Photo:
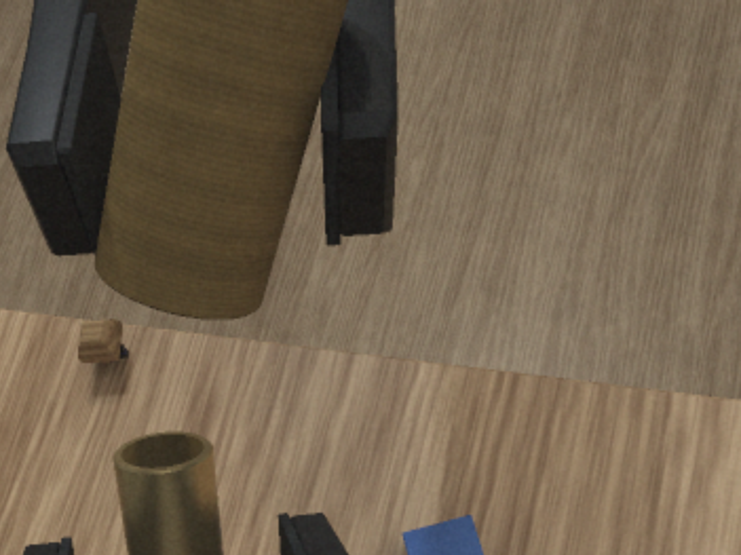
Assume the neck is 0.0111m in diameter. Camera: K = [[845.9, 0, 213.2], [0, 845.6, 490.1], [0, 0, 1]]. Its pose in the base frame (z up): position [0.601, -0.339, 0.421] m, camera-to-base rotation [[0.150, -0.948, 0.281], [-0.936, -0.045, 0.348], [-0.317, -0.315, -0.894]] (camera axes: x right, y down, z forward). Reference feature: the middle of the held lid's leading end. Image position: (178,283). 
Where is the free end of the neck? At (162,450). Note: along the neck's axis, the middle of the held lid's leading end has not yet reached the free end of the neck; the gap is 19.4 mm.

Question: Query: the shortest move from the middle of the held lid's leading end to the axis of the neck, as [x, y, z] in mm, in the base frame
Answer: [3.4, 6.0, -3.2]
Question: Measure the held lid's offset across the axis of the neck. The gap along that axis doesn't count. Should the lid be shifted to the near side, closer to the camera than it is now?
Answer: No
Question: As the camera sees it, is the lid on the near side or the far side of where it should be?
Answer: the near side
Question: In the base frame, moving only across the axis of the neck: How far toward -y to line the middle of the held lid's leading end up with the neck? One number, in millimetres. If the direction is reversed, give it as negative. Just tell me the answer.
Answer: -6.0
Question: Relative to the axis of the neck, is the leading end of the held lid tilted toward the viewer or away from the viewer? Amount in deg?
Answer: Away, 9°
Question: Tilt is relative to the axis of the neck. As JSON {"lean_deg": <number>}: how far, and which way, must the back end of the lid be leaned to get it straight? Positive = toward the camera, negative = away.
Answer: {"lean_deg": -9}
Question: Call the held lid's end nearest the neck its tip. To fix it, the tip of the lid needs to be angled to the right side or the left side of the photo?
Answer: It needs to be angled to the right side.
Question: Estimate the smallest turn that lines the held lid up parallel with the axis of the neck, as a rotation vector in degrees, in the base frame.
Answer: [-14, 1, 14]
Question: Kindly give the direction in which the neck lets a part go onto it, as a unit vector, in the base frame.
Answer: [-0.71, 0.03, -0.70]
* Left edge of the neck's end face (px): (112,456)
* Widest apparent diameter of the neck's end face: 101 px
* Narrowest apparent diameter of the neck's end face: 40 px
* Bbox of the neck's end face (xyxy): [112, 430, 212, 472]
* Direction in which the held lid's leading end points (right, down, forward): [-0.23, 0.81, 0.54]
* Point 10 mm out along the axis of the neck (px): (151,363)
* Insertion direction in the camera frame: [0.09, 0.89, 0.44]
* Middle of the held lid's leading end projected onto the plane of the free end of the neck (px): (199,471)
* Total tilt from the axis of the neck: 20°
